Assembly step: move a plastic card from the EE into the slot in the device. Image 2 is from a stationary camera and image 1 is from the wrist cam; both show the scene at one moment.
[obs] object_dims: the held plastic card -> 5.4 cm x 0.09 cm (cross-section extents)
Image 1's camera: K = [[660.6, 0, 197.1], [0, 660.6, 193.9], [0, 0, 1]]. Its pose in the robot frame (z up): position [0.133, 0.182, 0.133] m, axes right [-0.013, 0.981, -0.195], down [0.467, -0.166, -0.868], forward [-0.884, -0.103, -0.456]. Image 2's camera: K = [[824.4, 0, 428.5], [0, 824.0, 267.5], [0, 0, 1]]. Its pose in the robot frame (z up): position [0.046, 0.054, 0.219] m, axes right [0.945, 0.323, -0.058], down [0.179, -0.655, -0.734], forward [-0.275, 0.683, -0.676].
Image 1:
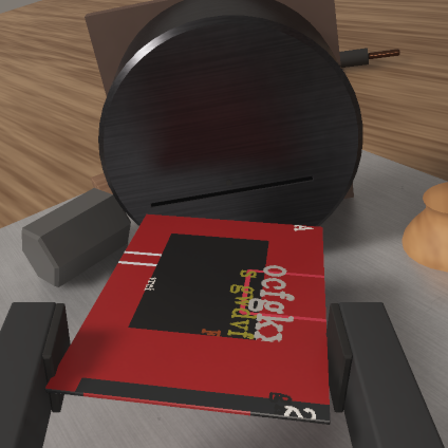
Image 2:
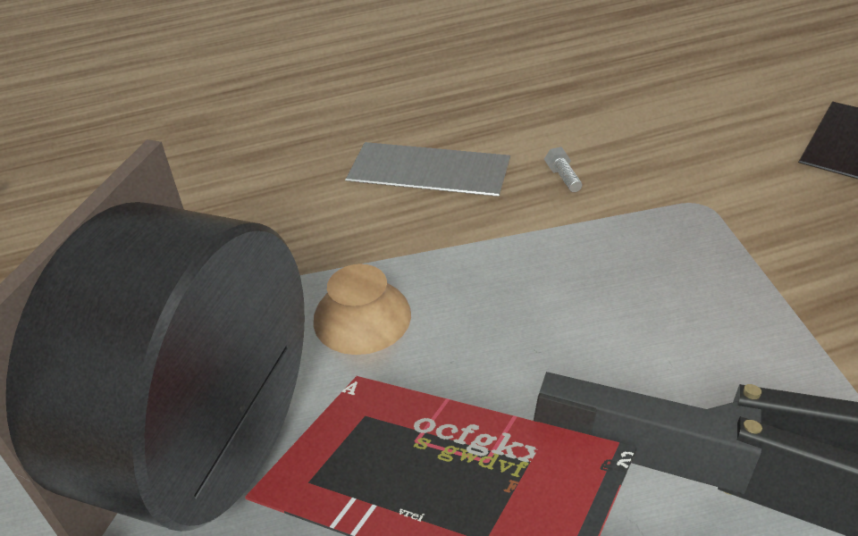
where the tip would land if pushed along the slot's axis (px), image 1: (230, 192)
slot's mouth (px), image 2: (244, 416)
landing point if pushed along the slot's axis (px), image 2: (244, 416)
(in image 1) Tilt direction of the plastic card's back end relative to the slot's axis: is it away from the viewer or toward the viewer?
toward
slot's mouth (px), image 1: (230, 192)
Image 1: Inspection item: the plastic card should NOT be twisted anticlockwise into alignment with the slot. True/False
False
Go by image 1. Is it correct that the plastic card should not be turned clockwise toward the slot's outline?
Yes
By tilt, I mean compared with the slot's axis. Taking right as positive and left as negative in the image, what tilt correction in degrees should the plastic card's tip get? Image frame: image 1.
-8°
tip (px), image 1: (232, 221)
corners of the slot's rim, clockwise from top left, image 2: (284, 348), (285, 351), (198, 494), (196, 491)
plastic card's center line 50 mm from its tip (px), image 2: (466, 480)
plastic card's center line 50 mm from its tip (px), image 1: (210, 306)
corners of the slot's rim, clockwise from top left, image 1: (153, 203), (309, 177), (309, 180), (154, 206)
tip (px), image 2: (305, 432)
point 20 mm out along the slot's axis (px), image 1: (232, 222)
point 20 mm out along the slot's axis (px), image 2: (307, 432)
